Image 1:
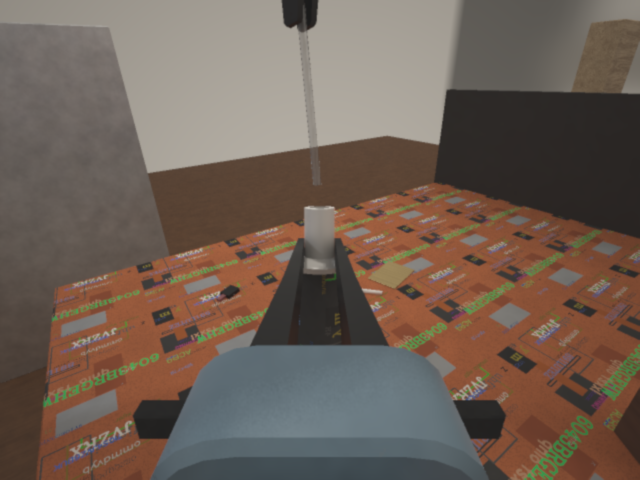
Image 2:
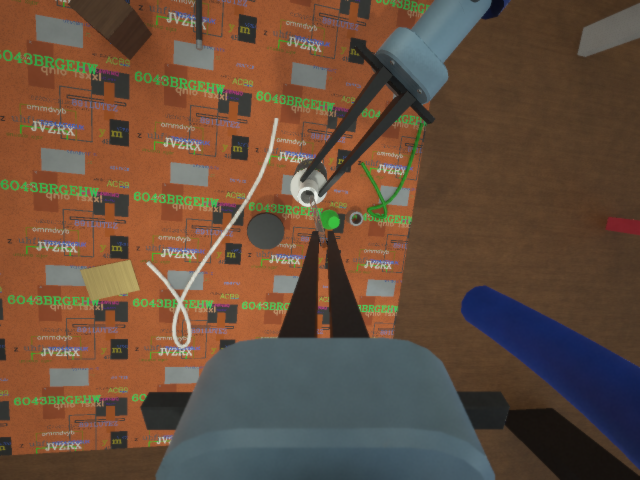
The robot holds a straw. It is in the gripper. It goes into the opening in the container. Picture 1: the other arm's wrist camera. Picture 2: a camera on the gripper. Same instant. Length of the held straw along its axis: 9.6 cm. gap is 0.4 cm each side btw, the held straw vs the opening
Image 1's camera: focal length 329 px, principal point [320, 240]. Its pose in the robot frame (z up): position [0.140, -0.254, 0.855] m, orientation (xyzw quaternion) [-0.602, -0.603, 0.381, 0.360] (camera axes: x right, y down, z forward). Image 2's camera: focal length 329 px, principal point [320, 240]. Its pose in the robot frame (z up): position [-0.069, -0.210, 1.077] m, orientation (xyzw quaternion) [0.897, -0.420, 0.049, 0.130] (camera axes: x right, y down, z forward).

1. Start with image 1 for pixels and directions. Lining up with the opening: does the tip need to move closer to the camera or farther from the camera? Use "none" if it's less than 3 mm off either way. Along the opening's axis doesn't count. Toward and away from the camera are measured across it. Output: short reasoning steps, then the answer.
Image 1: tip at [317, 185], opening at [319, 207]
Image 2: tip at [311, 198], opening at [307, 196]
Let g be the gap along the axis, d the offset away from image 1's camera, and s the offset to the right in image 1
s ≈ -1.3 mm
In image 1 it looks 13.5 mm out along the axis: 1.0 g + 0.08 d = 13.5
In image 2 it looks 0.6 mm out along the axis: 0.27 g + 0.82 d - 0.5 s = 0.6
Solving: g = 13.9 mm, d = -4.6 mm
So: farther
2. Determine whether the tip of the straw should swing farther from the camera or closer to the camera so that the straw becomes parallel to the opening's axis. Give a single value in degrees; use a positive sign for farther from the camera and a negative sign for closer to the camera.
-3
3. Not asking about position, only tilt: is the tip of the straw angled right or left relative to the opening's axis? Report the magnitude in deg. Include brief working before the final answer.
Tip at [317, 185]
50 mm back along its center line: [309, 96]
If it were straight, that would be at [317, 96]
The difference has a component of 8.2 px left
At about 1.75 px/mm, that's 8.2 / 1.75 = 4.7 mm
Its back end leans asin(4.7 / 50) = 5° that way, so its tip points right
So: right, 5 deg
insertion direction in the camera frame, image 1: [0.00, 0.98, 0.18]
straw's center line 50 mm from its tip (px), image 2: [316, 218]
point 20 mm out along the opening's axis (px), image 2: [306, 203]
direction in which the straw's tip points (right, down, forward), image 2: [-0.10, -0.40, 0.91]
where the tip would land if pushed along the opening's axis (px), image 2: [312, 194]
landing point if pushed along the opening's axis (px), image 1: [317, 208]
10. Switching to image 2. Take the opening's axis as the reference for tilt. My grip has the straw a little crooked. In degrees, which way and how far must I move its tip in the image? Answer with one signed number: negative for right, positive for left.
-6°
